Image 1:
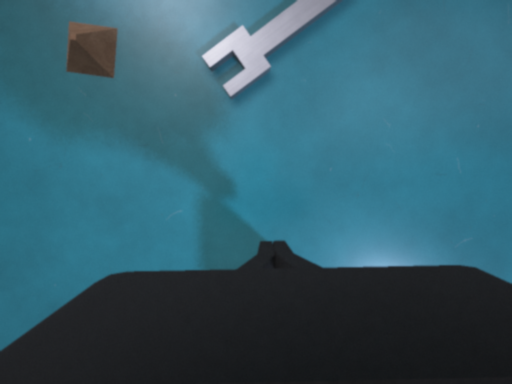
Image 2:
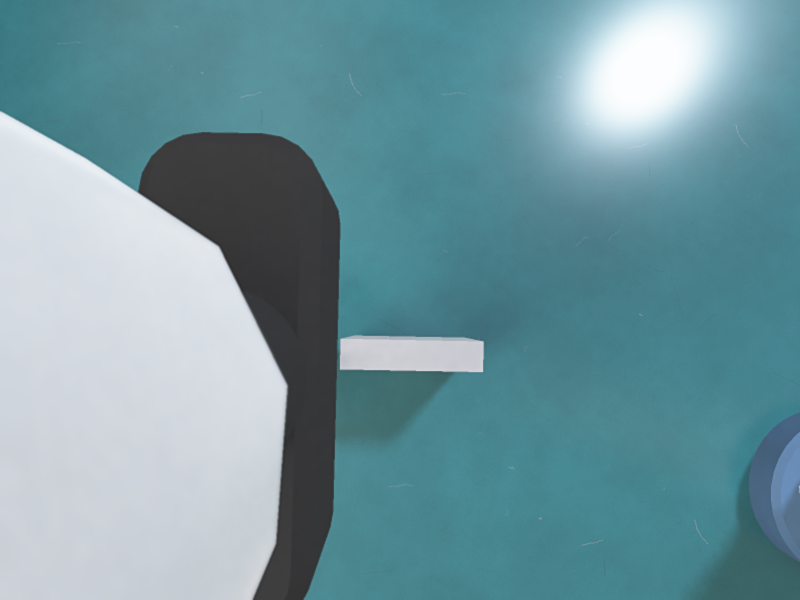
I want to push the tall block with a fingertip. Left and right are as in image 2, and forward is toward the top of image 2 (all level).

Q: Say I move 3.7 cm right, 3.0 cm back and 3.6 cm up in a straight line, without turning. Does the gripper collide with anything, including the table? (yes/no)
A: yes
